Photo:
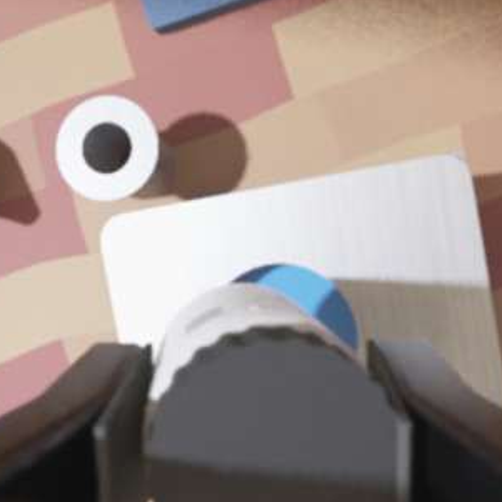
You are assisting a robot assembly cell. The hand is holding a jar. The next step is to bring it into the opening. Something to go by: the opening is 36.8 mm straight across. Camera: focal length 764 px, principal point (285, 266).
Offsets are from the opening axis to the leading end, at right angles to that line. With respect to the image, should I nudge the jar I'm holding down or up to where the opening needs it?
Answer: up
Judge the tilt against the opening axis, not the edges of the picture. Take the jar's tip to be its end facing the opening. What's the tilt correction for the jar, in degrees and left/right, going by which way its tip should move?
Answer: 14° right
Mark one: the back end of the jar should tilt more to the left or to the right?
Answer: left
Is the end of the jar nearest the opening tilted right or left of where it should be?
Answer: left
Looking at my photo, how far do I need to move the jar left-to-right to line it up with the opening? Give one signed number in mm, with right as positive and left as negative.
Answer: +5.4 mm
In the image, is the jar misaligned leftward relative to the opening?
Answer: Yes
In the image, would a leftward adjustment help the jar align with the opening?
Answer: No
